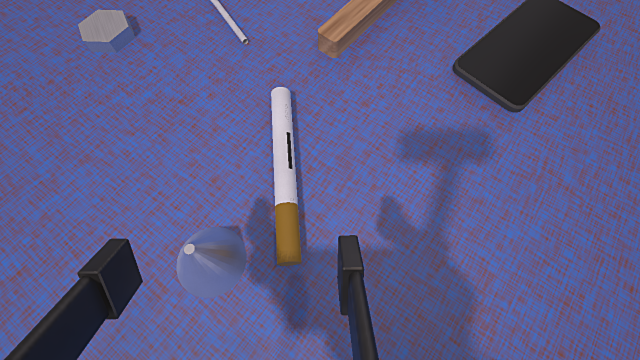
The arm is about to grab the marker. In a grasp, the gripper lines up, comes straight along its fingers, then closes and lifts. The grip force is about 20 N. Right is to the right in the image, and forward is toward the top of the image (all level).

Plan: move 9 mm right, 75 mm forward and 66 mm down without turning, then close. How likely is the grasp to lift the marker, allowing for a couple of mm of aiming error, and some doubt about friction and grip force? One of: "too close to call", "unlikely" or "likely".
too close to call

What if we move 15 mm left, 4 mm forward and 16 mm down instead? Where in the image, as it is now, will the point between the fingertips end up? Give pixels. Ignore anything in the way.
[214, 255]

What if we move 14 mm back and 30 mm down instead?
[249, 300]

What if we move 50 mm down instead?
[259, 274]

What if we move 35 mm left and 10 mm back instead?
[147, 285]

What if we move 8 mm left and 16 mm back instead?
[211, 302]

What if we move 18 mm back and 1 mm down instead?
[233, 306]

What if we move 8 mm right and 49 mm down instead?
[272, 274]
